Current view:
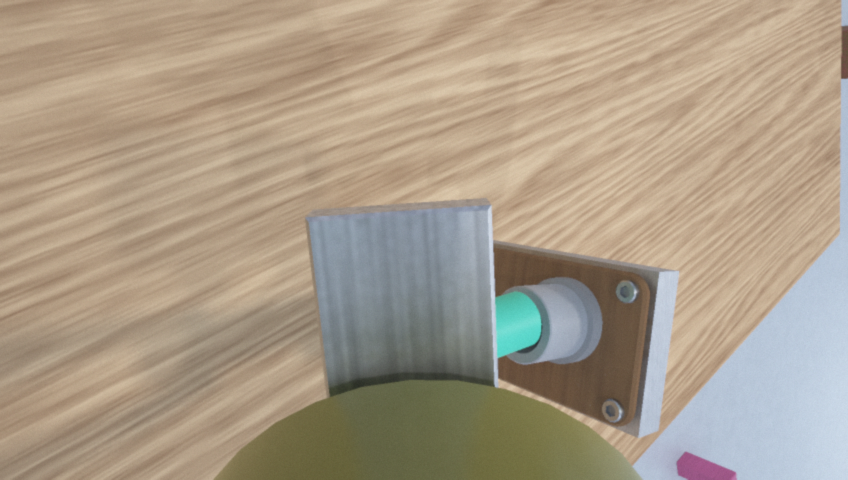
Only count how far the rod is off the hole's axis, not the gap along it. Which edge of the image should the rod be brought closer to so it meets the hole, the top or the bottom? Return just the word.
bottom

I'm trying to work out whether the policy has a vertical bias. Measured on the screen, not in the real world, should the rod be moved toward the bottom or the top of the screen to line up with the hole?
Bottom

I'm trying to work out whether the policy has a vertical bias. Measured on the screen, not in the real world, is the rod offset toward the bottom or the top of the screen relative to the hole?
Top

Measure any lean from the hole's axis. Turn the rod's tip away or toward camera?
away

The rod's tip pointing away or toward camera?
toward

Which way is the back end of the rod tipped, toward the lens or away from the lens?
Away from the lens

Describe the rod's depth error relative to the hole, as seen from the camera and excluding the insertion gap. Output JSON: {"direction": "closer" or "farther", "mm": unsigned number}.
{"direction": "closer", "mm": 3.8}

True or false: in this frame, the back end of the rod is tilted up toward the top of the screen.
False

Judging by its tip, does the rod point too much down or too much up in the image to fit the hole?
up

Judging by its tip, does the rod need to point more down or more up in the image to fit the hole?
down
